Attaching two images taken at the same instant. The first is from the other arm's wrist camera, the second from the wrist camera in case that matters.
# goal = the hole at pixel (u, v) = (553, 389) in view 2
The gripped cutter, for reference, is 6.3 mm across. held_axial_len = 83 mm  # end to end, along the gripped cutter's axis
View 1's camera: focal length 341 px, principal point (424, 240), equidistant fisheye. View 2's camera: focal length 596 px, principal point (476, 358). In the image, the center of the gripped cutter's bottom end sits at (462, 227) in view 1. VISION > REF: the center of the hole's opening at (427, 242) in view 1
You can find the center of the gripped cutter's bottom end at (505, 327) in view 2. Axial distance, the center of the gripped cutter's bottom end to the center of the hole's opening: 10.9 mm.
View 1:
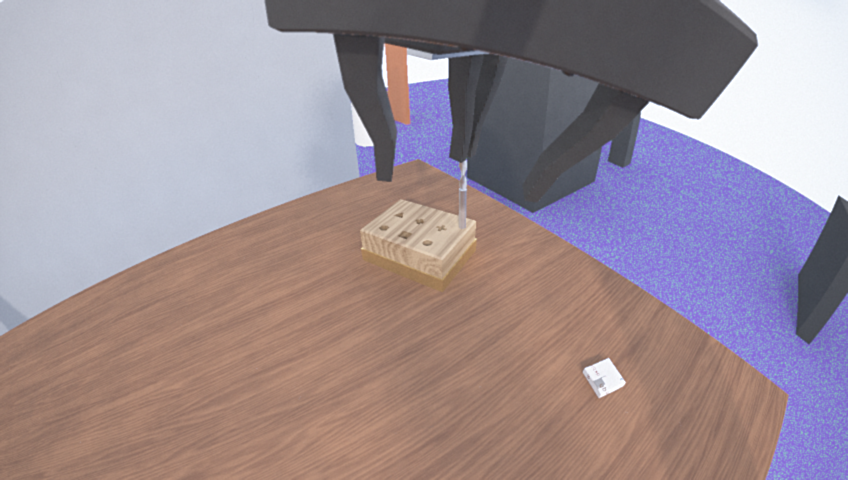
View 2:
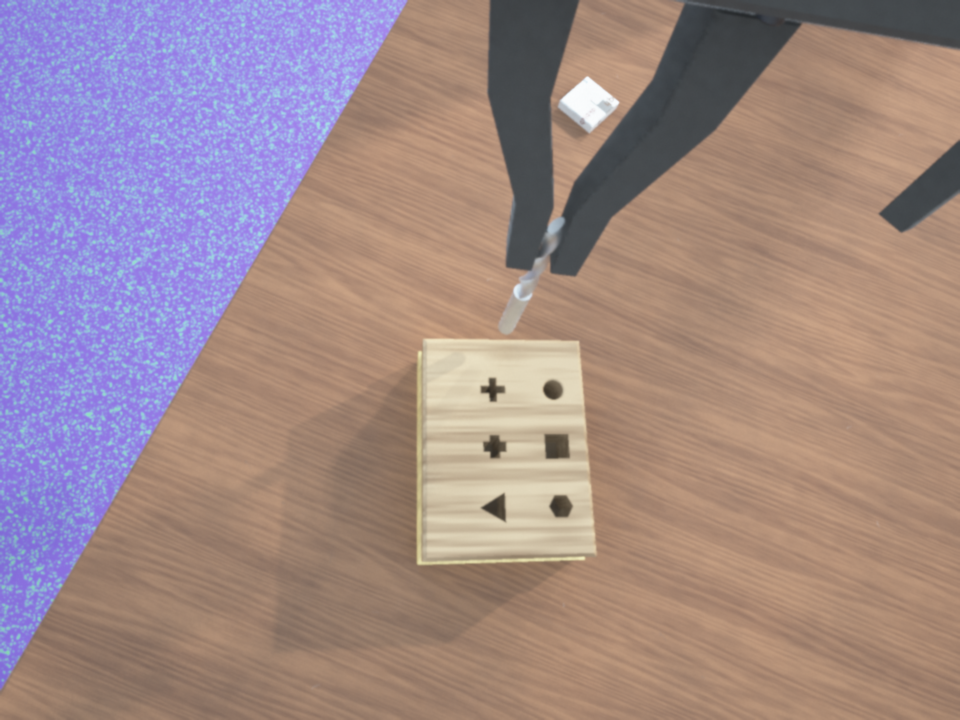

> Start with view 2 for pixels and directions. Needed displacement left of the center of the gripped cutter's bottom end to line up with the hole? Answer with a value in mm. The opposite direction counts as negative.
-21.1
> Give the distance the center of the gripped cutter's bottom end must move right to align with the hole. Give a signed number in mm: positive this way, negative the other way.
+21.1
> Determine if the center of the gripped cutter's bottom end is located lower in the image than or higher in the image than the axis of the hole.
higher
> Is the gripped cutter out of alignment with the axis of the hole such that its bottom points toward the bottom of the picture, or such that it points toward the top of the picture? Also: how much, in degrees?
up, 1°
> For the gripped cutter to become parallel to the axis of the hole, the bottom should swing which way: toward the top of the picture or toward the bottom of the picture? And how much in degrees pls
down, 1°
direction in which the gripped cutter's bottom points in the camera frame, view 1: [0.05, 0.82, 0.58]
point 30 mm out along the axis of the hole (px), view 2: (573, 368)
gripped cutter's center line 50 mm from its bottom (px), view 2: (531, 275)
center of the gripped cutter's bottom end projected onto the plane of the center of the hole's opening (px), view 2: (501, 336)
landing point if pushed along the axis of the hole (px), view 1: (461, 237)
